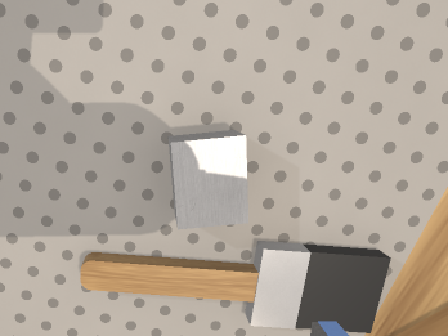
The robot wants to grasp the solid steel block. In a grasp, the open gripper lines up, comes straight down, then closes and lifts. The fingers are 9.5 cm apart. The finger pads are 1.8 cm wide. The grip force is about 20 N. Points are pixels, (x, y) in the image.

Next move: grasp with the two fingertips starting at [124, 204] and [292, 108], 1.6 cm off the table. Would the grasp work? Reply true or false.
true
